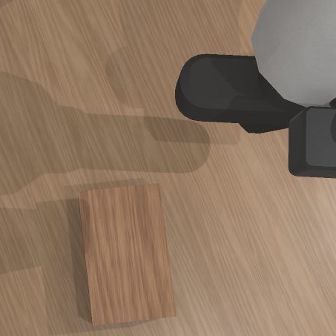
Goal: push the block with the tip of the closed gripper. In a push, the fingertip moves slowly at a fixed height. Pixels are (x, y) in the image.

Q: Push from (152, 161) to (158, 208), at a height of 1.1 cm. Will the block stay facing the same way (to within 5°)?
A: No.
